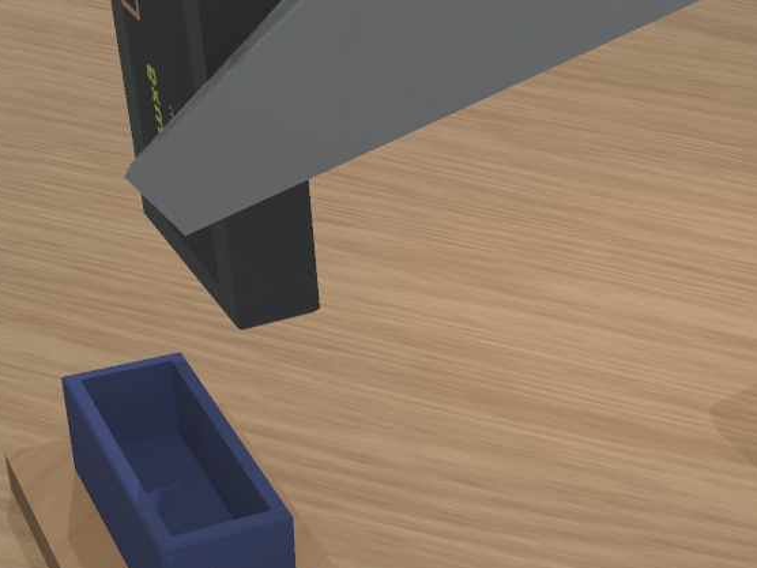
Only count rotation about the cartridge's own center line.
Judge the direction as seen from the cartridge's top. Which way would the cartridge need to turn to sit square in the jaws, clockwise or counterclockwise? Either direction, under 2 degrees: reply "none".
Clockwise
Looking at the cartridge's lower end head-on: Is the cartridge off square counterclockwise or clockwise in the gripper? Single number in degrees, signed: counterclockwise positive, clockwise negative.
-30
